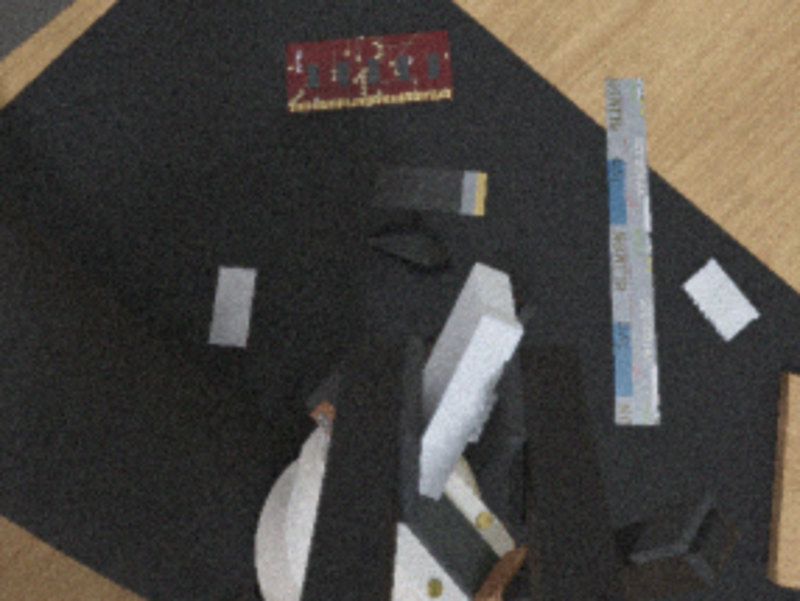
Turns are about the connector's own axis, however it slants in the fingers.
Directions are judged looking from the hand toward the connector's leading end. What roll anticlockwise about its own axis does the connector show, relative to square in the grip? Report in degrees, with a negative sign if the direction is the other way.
-24

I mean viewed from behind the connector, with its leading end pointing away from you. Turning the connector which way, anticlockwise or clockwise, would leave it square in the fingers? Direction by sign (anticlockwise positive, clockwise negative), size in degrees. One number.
+24

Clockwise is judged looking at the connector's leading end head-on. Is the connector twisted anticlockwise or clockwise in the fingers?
anticlockwise
